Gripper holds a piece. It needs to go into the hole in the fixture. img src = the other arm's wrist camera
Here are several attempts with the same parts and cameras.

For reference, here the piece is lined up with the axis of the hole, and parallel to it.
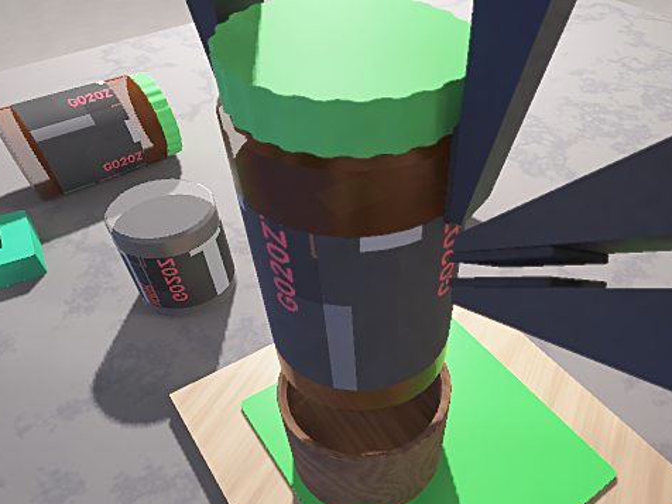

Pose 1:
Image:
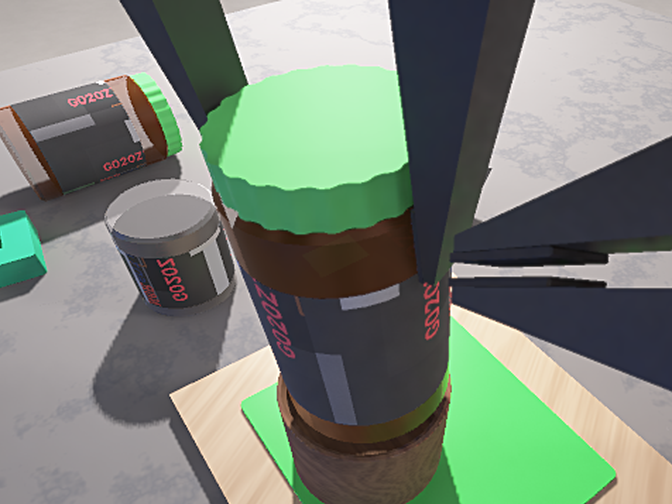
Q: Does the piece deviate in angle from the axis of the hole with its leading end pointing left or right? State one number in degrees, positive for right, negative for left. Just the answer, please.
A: 5
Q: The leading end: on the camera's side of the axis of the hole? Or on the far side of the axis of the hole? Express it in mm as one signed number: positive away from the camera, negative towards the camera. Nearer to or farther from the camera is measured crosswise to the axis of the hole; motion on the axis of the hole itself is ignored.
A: -2.8
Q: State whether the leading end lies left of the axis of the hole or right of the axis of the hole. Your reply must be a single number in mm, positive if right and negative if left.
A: 2.0
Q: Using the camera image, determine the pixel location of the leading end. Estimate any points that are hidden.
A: [369, 374]
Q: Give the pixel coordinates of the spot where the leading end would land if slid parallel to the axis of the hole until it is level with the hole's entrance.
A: [369, 387]

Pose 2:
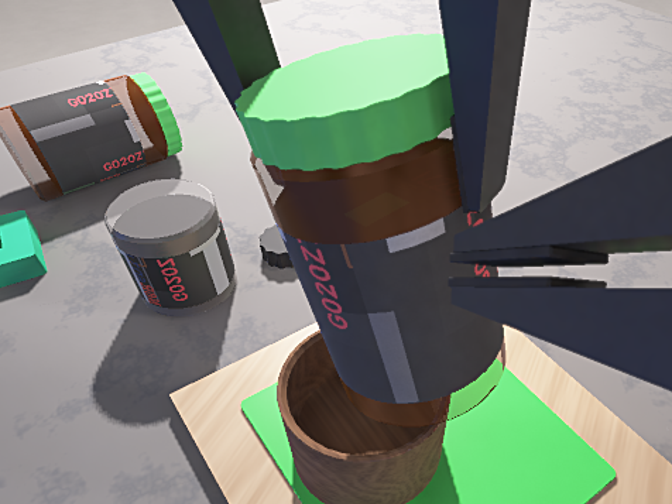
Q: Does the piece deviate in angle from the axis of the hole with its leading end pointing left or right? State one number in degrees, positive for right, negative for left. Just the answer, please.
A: 13
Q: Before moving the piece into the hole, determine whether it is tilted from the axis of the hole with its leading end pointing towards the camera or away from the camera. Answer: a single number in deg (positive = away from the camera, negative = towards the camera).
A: -8
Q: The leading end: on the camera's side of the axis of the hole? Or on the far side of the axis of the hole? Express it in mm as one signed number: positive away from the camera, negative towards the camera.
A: -3.4
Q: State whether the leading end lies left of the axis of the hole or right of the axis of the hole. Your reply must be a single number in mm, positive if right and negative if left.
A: 24.1
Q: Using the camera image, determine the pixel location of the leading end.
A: [423, 364]
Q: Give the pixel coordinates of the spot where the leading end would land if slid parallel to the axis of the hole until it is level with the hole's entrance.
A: [421, 389]

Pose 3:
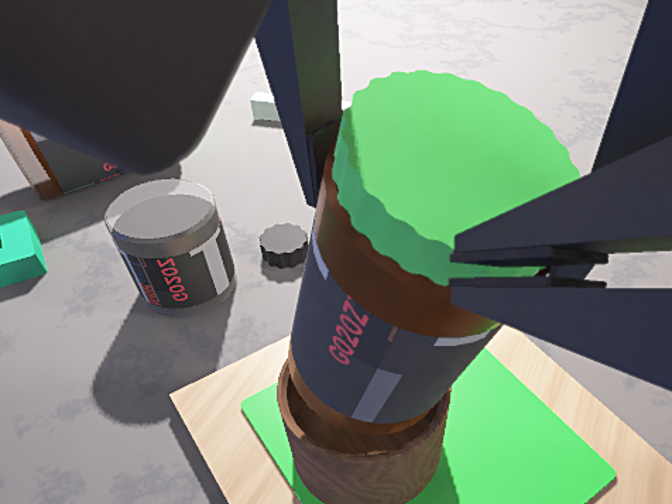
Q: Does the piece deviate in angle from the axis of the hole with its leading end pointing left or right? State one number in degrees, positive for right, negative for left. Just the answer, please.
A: -14
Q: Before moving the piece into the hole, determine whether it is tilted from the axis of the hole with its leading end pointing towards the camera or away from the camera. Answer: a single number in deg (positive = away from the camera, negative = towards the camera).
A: 11
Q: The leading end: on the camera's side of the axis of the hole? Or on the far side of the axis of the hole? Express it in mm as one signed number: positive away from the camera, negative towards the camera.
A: 2.1
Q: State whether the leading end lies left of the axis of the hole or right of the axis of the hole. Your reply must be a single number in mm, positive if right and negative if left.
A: 1.7
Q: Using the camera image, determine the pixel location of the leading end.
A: [368, 360]
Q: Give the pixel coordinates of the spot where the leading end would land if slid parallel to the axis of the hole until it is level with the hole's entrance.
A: [368, 377]

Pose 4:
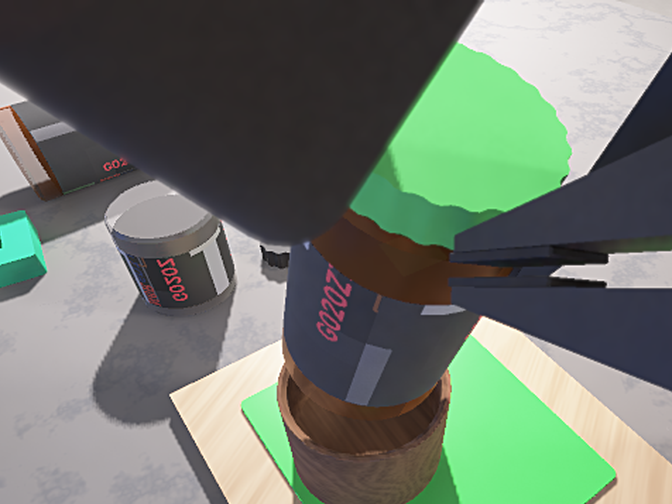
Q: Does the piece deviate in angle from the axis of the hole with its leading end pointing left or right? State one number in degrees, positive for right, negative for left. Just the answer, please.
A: -12
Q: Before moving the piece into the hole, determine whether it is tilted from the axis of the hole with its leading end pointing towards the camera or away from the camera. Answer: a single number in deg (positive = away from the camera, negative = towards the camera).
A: 10
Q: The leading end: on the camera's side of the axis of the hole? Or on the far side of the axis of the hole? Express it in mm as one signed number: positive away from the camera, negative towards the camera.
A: 3.8
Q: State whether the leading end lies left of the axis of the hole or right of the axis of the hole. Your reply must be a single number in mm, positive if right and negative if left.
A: 0.4
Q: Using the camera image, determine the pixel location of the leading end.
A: [364, 346]
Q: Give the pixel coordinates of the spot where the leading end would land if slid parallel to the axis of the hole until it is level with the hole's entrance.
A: [365, 374]

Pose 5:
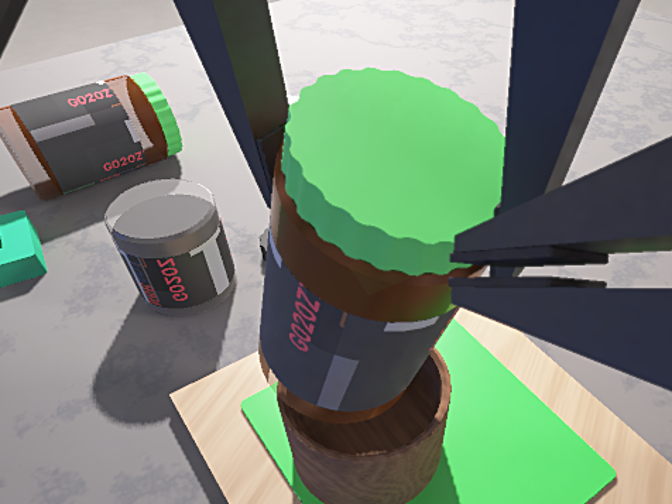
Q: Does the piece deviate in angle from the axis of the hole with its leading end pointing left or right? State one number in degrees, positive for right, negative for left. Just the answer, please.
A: -13
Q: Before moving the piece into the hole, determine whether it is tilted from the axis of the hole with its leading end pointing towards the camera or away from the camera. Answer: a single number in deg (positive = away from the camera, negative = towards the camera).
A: 11
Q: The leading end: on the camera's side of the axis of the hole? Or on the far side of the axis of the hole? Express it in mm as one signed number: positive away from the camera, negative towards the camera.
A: 10.1
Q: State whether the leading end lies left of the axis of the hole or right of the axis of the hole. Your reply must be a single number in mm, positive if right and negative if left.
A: -10.4
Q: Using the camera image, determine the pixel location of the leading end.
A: [337, 352]
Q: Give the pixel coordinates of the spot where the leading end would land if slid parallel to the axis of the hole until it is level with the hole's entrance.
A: [339, 365]

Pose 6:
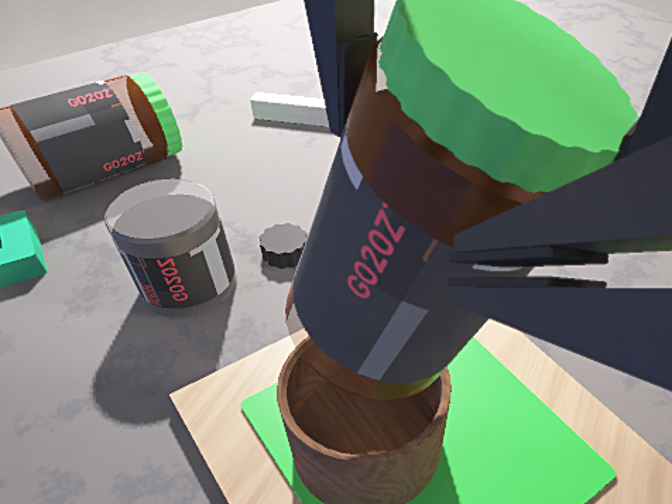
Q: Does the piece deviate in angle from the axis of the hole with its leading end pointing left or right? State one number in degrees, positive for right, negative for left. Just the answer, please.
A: -20
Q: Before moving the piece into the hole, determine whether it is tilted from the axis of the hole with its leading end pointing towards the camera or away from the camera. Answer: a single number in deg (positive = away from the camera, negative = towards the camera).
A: 7
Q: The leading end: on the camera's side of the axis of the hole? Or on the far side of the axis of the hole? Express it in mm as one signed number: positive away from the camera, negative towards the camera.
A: 3.3
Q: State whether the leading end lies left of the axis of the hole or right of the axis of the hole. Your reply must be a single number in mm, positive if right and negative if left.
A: 2.8
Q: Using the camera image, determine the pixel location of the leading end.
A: [369, 325]
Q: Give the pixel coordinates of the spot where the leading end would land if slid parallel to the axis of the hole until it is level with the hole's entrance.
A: [371, 375]
